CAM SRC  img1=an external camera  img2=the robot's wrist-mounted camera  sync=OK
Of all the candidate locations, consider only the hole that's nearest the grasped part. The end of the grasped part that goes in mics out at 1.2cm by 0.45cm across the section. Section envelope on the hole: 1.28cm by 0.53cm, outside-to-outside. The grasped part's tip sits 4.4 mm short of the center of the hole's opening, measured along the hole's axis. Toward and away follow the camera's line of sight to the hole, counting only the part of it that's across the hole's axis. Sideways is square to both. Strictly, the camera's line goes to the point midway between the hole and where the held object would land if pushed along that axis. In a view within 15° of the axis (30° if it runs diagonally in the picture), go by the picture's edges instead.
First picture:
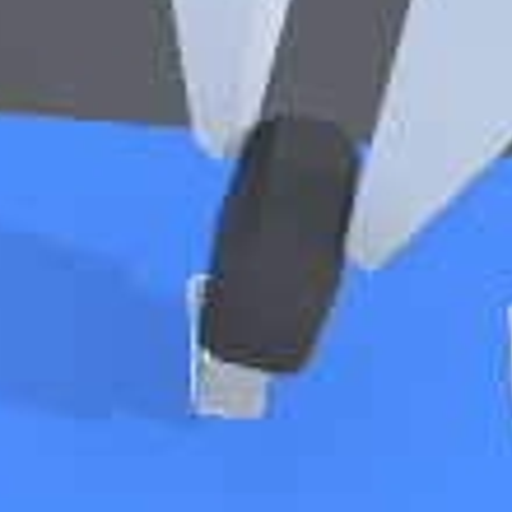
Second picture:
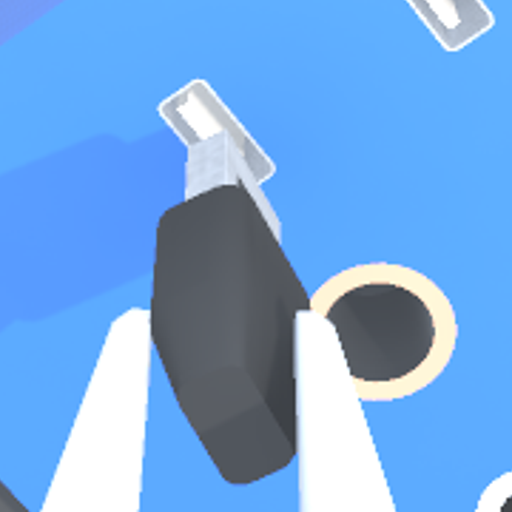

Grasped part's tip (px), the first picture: (236, 351)
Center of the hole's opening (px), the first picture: (225, 346)
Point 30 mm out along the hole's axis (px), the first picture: (290, 168)
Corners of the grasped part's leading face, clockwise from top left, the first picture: (220, 284), (273, 297), (251, 419), (198, 406)
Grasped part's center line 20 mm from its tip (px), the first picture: (280, 241)
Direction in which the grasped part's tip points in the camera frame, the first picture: [-0.02, 0.56, 0.83]
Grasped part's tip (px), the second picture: (233, 183)
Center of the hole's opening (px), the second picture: (217, 139)
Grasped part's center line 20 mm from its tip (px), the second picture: (234, 323)
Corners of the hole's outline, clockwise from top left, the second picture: (159, 107), (199, 79), (274, 169), (234, 197)
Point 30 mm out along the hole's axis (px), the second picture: (206, 340)
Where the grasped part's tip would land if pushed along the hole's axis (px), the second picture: (234, 159)
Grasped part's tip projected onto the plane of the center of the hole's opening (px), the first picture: (227, 376)

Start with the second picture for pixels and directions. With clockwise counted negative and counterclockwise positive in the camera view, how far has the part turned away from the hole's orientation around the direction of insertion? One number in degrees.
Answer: -10°

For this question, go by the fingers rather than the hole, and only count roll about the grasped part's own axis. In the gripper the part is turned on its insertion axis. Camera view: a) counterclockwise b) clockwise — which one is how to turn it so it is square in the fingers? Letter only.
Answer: b

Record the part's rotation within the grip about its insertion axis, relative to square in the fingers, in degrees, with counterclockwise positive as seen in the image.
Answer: +28°

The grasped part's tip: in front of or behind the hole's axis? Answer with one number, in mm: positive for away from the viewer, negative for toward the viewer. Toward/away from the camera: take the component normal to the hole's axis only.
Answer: 2.2

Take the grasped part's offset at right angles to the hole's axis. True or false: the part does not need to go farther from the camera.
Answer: True

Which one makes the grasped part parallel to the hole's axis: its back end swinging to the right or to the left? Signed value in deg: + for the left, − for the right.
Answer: 1

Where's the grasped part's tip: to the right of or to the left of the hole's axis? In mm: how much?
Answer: 1.9 mm right

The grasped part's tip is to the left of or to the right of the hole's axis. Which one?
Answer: Right
